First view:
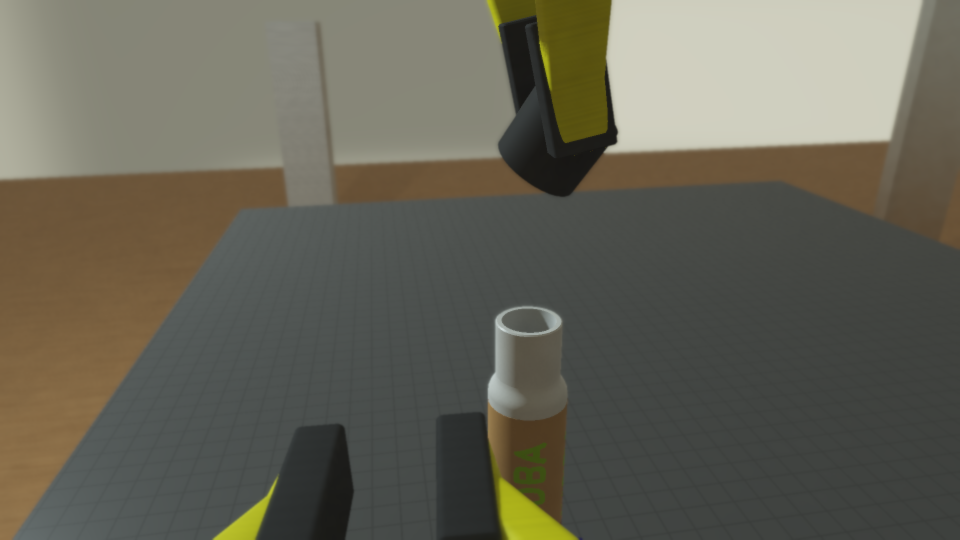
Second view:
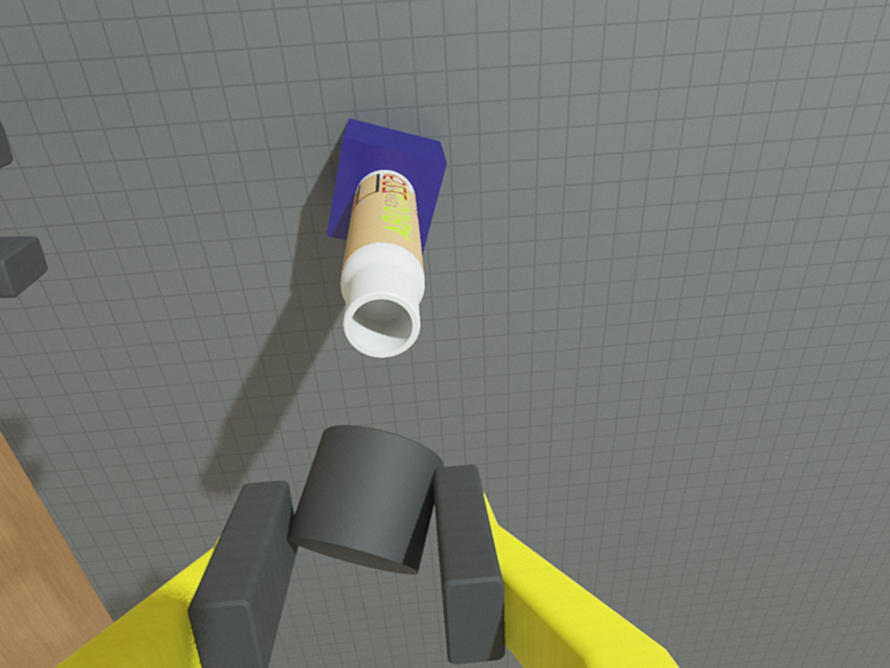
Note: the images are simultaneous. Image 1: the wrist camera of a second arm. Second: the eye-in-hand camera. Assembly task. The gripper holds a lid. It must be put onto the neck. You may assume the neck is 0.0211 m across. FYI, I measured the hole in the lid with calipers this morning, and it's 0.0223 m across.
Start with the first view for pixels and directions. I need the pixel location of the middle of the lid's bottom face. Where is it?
[535, 167]
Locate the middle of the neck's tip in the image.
[529, 320]
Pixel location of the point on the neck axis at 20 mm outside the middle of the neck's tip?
[530, 260]
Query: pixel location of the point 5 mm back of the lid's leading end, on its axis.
[545, 153]
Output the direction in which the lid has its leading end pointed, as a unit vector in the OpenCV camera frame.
[-0.51, 0.68, 0.53]
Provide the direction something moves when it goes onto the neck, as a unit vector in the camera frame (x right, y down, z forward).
[0.01, 0.93, 0.37]
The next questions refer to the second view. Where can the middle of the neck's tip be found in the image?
[381, 326]
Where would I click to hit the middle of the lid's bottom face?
[383, 449]
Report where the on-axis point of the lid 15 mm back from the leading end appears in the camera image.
[362, 522]
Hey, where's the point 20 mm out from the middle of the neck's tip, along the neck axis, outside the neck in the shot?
[380, 367]
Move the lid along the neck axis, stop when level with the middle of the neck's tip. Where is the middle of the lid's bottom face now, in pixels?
[385, 329]
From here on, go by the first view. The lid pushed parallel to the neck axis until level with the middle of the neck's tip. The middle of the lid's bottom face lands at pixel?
[532, 318]
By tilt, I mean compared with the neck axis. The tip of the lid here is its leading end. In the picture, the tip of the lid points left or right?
left
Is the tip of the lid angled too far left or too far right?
Too far left
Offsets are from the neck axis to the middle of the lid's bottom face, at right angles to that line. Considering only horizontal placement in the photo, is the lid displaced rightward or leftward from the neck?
It's displaced rightward.
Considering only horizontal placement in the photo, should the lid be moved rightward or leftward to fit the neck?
It should be moved leftward.
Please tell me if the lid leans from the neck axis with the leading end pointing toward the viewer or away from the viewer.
away
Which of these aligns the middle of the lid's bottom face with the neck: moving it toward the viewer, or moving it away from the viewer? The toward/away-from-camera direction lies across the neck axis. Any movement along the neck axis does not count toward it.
toward
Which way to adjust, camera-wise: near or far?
Near.
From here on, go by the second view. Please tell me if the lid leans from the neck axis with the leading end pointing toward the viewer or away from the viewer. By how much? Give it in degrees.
32° toward
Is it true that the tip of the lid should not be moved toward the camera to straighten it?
Yes
